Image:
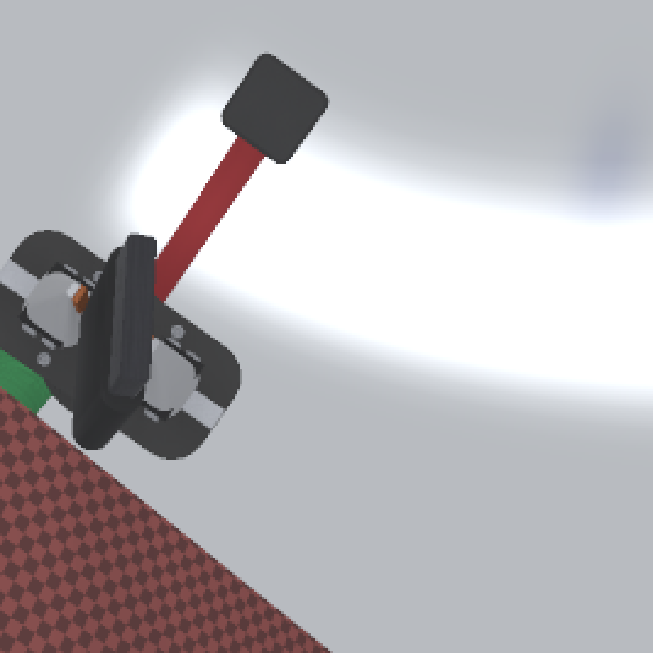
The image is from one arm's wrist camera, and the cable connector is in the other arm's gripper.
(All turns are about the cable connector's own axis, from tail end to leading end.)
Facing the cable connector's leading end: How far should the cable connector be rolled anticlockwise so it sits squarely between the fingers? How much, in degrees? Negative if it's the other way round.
-29
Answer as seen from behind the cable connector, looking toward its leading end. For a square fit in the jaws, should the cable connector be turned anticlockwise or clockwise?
anticlockwise
